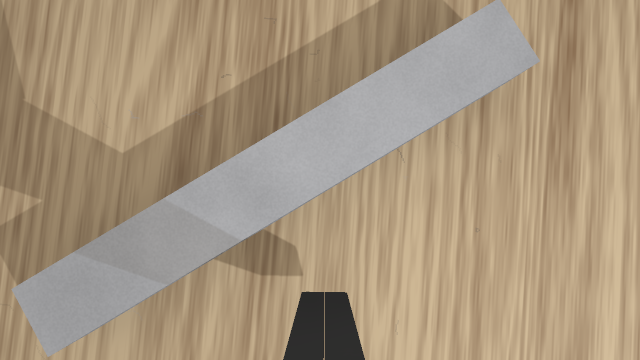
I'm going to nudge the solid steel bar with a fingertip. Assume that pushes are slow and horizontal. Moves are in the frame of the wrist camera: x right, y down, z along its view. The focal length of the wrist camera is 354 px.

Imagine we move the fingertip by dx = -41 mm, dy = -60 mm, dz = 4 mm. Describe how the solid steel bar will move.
It slides, and turns clockwise by about 30° (seen from above).

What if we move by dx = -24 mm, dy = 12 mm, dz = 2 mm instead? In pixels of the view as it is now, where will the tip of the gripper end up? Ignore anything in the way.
(244, 338)
